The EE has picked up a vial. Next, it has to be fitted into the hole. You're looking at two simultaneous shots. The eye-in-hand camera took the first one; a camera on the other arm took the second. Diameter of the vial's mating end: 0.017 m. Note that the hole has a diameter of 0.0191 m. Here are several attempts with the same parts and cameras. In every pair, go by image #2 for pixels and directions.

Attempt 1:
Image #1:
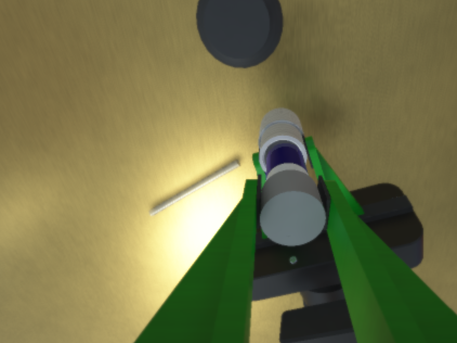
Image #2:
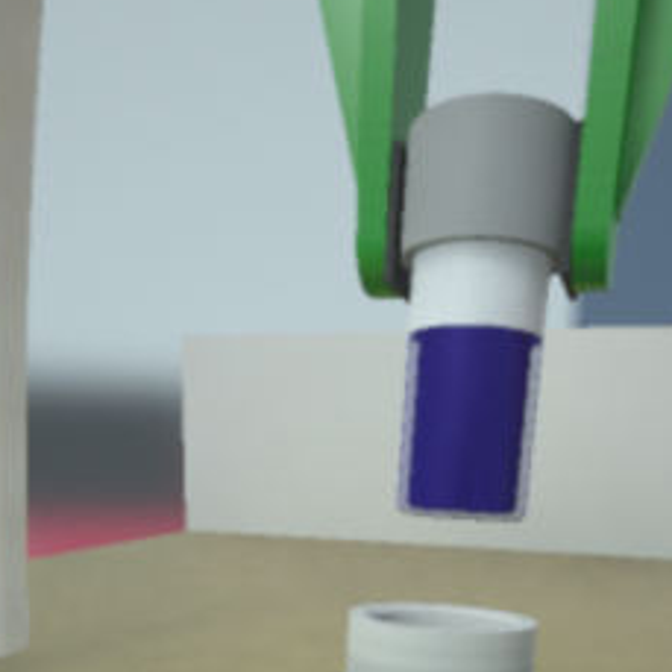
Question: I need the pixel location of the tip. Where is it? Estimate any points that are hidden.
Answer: (459, 518)

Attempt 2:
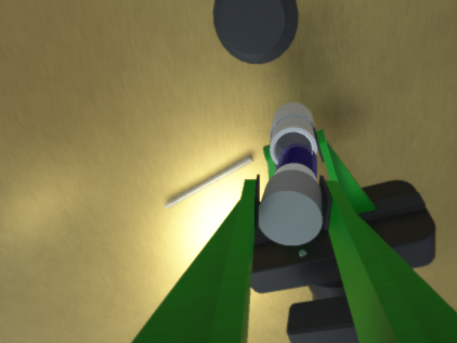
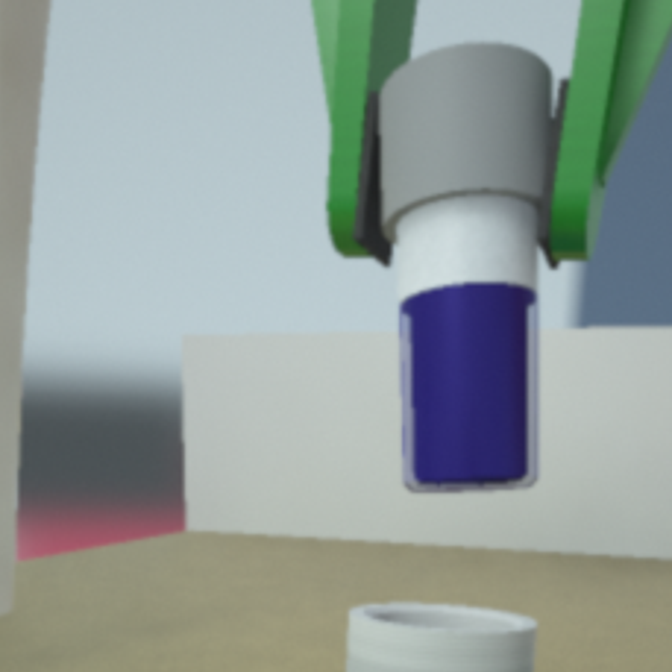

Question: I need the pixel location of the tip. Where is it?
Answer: (470, 489)
